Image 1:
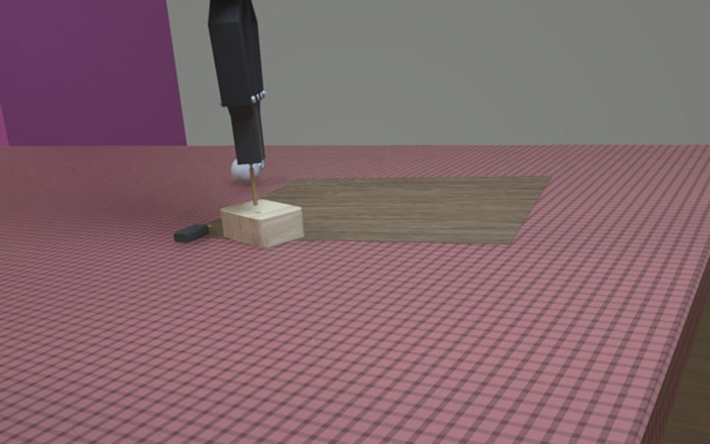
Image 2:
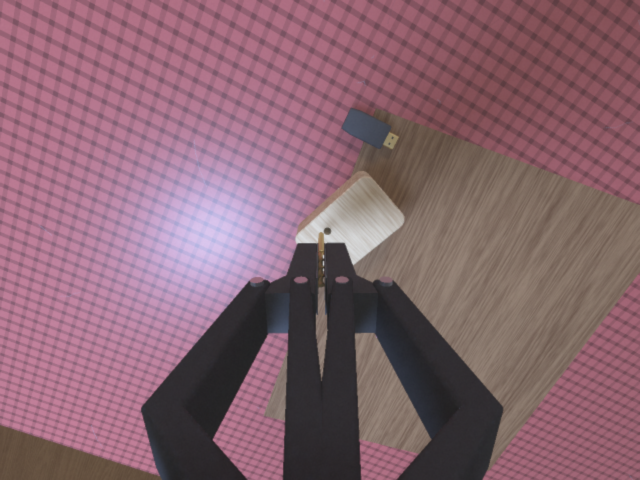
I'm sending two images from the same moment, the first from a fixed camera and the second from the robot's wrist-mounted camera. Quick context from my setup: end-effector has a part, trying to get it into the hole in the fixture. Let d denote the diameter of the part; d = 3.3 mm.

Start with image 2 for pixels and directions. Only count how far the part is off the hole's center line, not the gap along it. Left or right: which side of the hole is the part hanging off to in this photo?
left
